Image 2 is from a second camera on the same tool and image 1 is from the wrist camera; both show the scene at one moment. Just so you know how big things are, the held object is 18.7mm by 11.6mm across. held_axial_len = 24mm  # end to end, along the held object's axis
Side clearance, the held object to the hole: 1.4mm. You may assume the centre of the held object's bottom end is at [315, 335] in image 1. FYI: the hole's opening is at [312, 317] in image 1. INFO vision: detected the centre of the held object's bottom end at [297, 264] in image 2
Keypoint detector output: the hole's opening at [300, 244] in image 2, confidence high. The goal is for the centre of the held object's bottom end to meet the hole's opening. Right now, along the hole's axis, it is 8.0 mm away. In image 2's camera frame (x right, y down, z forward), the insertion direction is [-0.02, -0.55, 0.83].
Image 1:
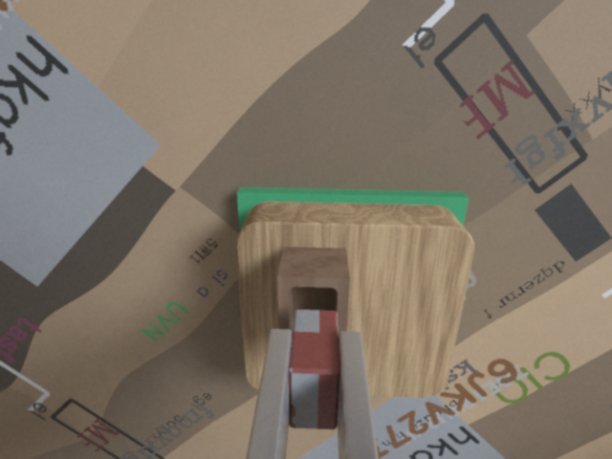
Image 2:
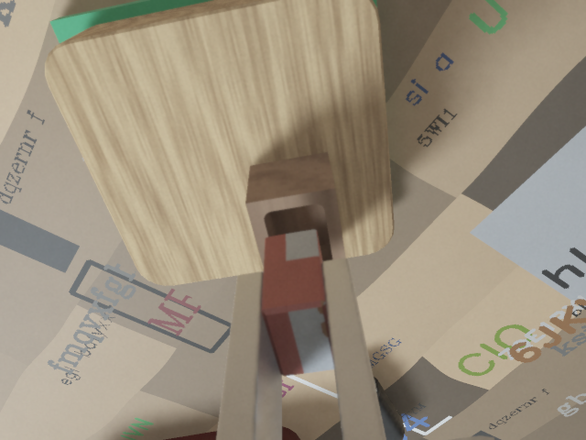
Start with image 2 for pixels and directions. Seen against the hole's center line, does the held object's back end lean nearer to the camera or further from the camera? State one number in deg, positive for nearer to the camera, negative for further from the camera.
0
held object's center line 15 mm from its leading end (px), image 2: [300, 310]
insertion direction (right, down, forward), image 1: [0.04, -0.40, 0.91]
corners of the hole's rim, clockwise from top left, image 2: [262, 213], [323, 202], [335, 273], [280, 281]
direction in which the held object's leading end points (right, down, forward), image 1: [0.04, -0.40, 0.91]
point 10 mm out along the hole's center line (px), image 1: [312, 339]
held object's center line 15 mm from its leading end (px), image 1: [314, 374]
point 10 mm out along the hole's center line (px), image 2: [302, 270]
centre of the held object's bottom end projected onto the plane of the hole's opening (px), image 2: [296, 243]
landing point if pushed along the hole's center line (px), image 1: [315, 318]

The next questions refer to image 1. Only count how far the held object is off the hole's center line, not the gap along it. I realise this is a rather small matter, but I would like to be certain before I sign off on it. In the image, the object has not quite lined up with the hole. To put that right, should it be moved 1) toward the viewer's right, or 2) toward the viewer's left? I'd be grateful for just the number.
2

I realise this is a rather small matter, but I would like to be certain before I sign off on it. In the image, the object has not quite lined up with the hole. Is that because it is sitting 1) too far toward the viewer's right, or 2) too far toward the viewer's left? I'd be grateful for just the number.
1
